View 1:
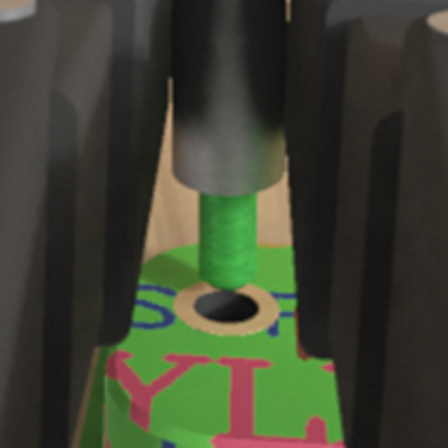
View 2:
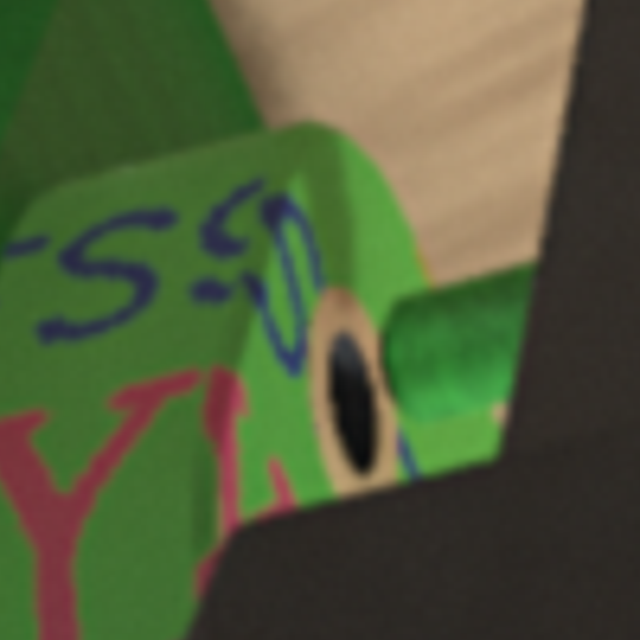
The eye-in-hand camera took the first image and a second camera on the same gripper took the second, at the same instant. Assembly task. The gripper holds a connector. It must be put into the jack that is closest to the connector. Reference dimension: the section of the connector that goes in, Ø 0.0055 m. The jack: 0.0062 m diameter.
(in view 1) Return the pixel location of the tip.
[227, 280]
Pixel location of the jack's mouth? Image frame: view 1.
[226, 307]
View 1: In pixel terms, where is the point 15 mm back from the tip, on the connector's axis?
[228, 128]
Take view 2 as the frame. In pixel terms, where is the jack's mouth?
[353, 403]
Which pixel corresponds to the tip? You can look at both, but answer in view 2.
[395, 365]
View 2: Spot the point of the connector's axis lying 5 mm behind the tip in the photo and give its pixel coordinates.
[499, 336]
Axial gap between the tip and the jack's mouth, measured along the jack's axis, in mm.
1.7 mm
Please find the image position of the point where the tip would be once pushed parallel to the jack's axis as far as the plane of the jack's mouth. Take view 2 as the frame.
[359, 374]
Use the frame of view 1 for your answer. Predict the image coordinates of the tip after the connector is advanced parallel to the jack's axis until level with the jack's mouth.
[226, 297]
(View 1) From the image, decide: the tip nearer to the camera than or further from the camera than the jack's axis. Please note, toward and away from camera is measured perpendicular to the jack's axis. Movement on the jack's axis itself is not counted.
Further
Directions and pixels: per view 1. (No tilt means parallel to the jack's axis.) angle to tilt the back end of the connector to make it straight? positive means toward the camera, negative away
-2°
